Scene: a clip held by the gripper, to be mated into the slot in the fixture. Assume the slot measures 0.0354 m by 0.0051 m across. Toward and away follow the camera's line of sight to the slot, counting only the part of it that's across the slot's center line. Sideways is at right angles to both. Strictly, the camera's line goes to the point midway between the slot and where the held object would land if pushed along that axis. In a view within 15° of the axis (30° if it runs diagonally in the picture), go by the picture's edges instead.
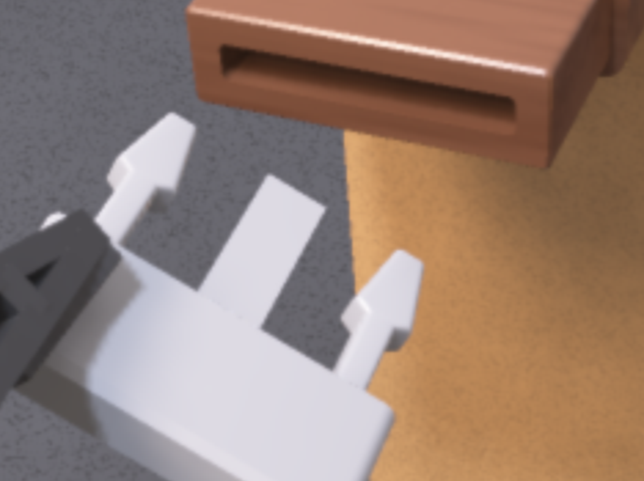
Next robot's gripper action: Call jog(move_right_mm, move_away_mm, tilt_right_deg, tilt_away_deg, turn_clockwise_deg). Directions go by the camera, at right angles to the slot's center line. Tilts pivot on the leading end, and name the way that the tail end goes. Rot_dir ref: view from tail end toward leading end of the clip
jog(-0.4, -2.5, -3, 4, -29)
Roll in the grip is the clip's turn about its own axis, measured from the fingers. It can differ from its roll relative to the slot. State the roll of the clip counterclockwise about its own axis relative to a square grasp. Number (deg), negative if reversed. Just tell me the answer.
23
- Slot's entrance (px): (363, 88)
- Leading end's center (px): (290, 201)
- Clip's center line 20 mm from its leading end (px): (221, 321)
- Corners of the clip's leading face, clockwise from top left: (169, 111), (426, 264), (408, 289), (155, 139)
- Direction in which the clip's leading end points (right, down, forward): [0.33, -0.64, 0.70]
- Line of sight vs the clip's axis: 42°
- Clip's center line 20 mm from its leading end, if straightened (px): (208, 322)
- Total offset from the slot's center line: 2.5 mm
